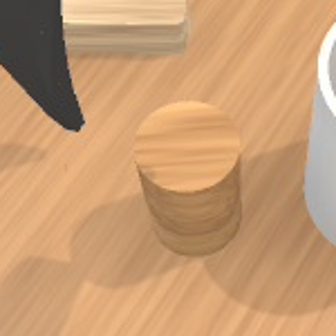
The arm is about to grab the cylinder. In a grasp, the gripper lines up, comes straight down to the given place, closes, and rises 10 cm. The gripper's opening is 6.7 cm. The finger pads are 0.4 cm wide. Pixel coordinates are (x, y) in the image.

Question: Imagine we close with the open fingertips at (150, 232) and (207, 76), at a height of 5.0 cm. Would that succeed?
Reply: Yes.
